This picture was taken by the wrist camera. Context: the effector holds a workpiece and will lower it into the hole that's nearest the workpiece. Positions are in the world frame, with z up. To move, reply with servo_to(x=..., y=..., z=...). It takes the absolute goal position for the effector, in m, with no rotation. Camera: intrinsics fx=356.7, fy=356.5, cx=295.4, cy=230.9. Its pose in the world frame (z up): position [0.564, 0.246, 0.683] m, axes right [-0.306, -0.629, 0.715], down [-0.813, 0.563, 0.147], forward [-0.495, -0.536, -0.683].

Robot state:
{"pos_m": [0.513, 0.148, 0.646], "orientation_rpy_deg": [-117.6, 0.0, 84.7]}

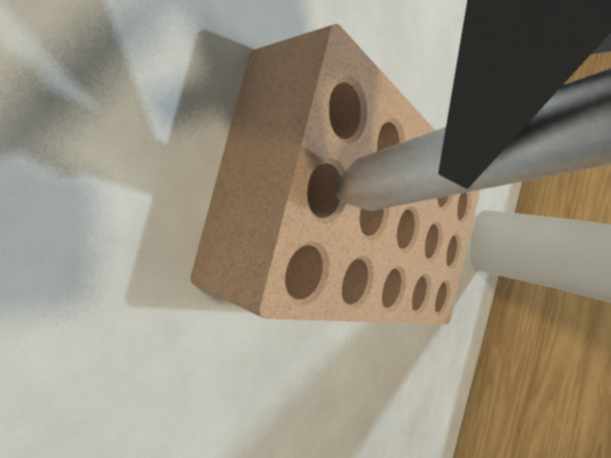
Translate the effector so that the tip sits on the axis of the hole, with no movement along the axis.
servo_to(x=0.513, y=0.149, z=0.646)
